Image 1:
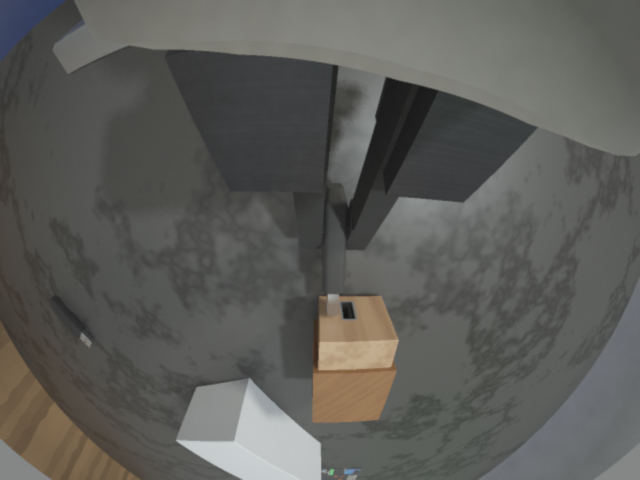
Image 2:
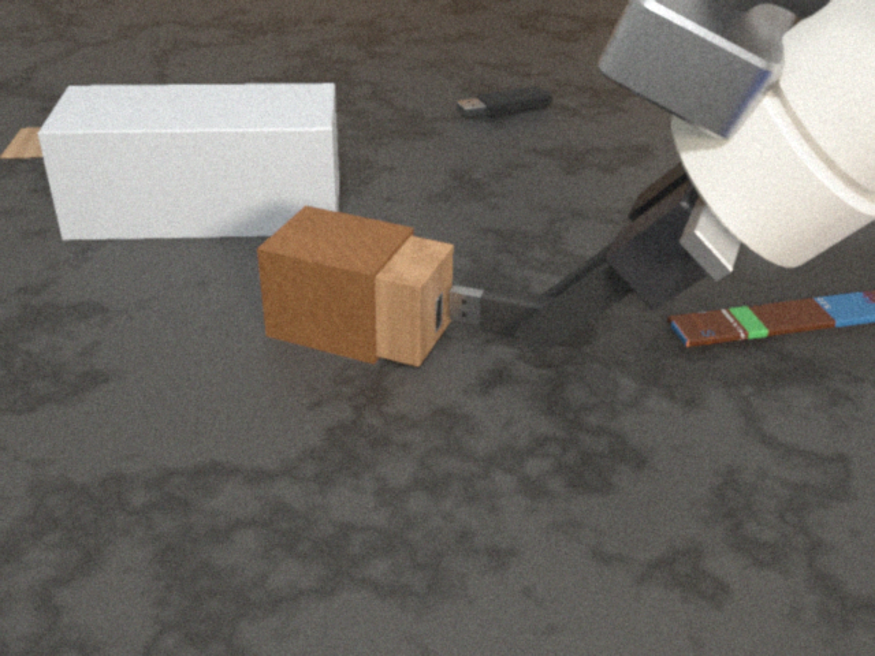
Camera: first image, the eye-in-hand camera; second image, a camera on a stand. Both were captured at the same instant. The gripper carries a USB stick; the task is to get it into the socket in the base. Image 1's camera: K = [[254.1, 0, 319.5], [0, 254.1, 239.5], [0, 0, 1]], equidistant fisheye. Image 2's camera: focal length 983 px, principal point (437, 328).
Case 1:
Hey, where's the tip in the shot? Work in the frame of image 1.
(331, 307)

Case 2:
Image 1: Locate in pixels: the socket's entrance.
(347, 310)

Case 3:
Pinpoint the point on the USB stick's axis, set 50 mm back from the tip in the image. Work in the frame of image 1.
(334, 189)

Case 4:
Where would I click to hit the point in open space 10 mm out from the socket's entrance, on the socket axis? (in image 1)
(349, 290)

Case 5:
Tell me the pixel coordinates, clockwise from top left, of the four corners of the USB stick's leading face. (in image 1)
(326, 299), (336, 299), (338, 316), (327, 316)

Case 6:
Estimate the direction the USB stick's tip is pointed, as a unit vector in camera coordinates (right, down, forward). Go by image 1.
[0.00, 0.92, 0.39]

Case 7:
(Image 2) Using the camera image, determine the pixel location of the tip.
(451, 302)

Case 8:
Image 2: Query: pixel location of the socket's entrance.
(438, 312)

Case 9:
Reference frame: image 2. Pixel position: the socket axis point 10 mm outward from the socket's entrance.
(465, 319)

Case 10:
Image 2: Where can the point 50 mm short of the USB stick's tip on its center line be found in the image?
(590, 328)

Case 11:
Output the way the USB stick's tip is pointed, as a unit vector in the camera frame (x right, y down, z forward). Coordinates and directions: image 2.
[-0.94, -0.18, 0.30]

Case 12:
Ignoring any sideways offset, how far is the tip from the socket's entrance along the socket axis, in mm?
2 mm

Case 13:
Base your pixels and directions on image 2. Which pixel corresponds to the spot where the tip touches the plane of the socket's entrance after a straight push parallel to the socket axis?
(446, 301)

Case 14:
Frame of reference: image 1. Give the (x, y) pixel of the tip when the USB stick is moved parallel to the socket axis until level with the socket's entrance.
(331, 310)

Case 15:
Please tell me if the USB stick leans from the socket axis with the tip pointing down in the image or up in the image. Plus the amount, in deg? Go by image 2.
down, 3°

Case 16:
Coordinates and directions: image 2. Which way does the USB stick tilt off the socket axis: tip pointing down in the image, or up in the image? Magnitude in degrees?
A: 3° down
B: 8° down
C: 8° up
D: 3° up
A

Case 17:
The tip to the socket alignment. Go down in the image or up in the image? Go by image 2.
down

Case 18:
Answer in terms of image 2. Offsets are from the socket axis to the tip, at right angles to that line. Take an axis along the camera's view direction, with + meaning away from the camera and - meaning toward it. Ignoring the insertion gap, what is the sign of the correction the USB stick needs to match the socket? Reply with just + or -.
-

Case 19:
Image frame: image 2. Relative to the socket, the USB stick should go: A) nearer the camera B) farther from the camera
A

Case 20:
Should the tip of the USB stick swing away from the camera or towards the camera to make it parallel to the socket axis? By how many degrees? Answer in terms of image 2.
0°

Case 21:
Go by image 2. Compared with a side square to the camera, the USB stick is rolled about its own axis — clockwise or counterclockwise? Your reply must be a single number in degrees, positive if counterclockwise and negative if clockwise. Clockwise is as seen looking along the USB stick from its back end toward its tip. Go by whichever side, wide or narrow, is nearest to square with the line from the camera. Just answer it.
+34

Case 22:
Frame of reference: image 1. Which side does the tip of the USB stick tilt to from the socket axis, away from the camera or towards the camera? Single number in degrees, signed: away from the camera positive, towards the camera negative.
+2

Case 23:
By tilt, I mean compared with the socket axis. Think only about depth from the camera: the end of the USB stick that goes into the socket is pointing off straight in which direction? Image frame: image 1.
Away from the camera
